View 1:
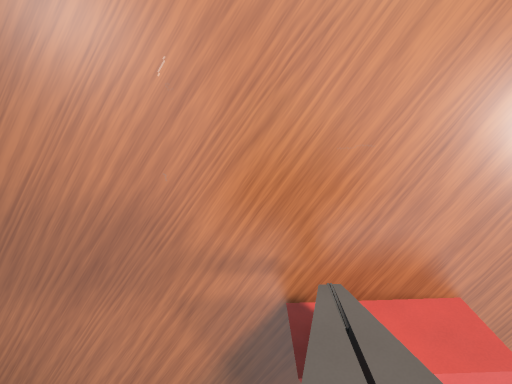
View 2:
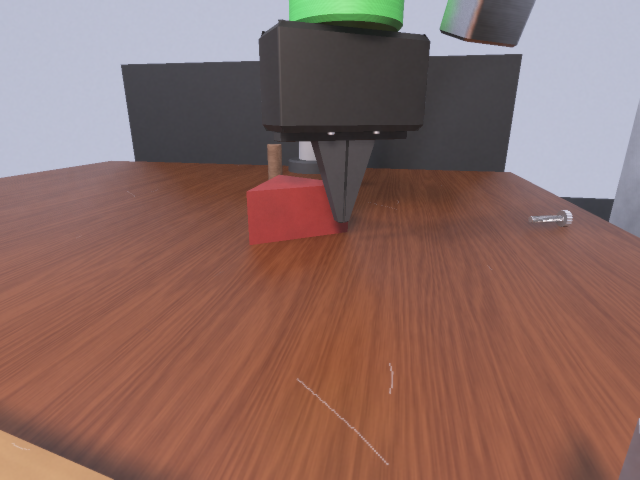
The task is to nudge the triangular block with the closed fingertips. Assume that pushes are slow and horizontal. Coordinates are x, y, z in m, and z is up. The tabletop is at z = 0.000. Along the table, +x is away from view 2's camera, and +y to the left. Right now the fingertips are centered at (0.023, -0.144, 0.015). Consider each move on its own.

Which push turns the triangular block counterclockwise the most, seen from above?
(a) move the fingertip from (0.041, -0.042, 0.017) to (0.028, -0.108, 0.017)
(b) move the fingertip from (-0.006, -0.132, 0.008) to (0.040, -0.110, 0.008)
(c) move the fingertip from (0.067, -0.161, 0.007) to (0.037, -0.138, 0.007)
(a)

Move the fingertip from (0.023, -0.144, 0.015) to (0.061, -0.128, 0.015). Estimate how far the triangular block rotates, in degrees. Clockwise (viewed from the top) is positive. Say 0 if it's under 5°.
-31

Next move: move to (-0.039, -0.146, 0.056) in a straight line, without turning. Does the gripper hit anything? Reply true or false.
false

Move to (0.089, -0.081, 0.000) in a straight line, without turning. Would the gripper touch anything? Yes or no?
Yes

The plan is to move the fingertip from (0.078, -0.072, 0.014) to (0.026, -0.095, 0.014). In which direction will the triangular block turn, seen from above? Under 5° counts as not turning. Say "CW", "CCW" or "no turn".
CCW

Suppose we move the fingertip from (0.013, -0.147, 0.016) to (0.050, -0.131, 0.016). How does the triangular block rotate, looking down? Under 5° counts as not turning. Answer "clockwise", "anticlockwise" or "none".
anticlockwise

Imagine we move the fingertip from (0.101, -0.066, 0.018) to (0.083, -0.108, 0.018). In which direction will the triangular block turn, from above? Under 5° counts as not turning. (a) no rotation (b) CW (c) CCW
b

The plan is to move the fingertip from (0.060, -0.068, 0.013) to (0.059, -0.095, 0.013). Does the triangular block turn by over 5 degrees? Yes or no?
Yes

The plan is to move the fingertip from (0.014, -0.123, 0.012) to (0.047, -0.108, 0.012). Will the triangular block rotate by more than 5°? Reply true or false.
false

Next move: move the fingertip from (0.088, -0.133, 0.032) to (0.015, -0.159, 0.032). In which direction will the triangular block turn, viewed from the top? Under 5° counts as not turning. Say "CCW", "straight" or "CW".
CW
